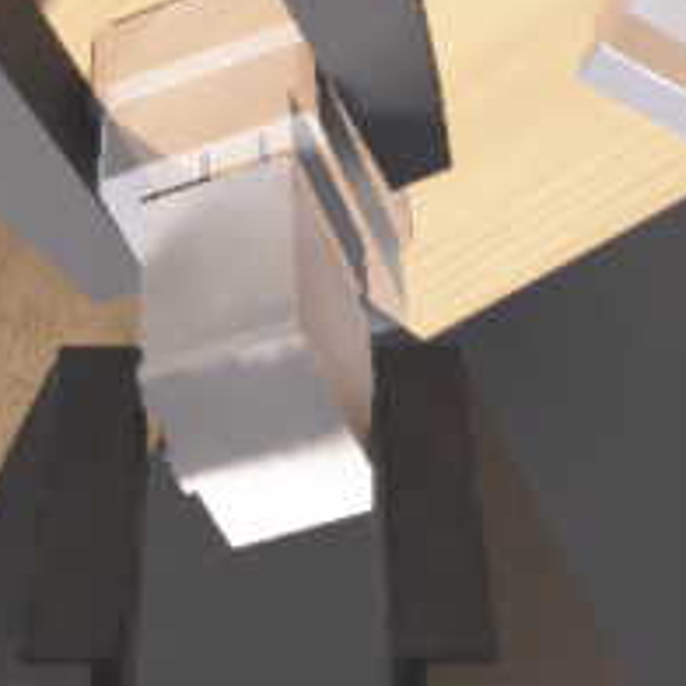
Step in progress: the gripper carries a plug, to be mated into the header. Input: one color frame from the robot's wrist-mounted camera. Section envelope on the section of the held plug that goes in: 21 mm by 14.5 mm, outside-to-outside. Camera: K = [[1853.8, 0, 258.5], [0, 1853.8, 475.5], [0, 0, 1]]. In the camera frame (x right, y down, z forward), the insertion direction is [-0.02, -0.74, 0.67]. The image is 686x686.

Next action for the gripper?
It's lined up and straight, so push it straight in.
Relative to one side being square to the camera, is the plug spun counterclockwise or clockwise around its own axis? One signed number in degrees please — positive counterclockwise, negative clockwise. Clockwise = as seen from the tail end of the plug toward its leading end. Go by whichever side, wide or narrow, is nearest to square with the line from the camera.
21
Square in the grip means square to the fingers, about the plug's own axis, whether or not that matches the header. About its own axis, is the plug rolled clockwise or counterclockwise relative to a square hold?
counterclockwise
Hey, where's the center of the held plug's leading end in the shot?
(258, 258)
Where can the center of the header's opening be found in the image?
(258, 255)
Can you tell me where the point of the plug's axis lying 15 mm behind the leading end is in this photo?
(261, 367)
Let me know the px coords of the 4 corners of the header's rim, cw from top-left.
(139, 198), (291, 147), (370, 309), (229, 353)
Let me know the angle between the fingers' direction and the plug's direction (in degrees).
3
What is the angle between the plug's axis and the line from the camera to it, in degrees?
41
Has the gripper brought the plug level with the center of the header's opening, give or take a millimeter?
yes
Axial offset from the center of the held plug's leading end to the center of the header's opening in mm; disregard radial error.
0 mm
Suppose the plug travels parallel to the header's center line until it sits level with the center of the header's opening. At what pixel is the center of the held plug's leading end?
(258, 256)
